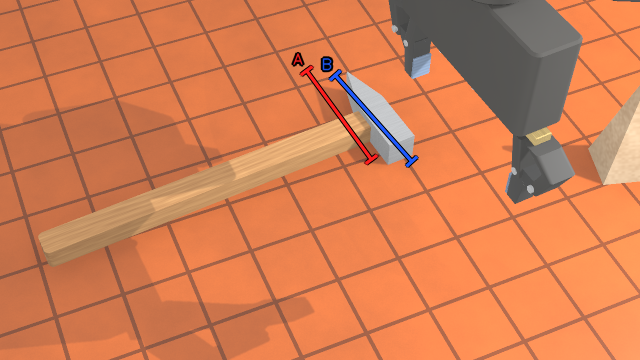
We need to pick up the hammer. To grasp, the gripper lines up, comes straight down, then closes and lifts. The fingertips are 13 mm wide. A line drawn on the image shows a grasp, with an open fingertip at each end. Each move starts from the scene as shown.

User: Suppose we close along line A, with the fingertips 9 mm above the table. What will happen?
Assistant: It's held firmly, and lifts cleanly.

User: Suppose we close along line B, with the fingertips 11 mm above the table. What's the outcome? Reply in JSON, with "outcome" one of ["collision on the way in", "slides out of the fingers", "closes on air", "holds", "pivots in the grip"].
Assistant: {"outcome": "holds"}
